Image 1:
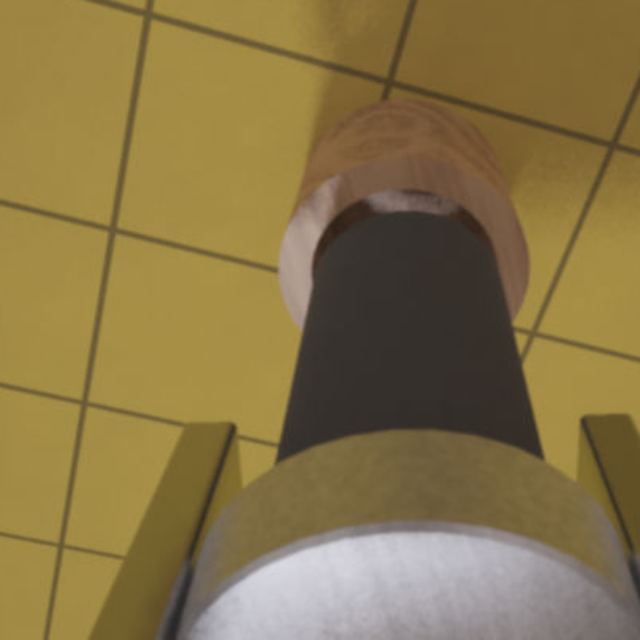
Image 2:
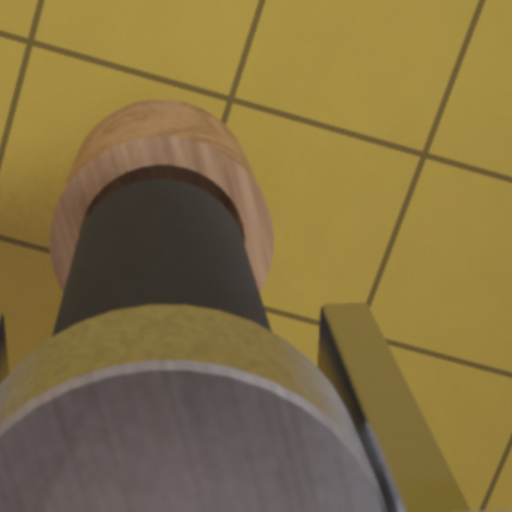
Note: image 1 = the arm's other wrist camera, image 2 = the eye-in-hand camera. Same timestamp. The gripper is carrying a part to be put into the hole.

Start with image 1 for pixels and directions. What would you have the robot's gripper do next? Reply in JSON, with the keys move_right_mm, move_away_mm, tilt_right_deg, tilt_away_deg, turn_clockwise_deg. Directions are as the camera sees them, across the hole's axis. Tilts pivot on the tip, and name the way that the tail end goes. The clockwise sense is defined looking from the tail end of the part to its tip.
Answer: {"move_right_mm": -0.4, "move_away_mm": 0.0, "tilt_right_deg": 0, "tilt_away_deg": 0, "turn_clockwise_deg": 0}
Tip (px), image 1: (407, 295)
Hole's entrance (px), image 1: (404, 274)
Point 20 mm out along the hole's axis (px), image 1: (405, 351)
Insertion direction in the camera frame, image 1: [-0.01, -0.37, 0.93]
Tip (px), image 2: (160, 260)
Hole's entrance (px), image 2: (161, 244)
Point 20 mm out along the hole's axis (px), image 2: (163, 301)
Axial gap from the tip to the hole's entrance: 6.3 mm
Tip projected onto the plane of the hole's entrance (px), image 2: (159, 244)
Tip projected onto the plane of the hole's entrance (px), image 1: (406, 274)
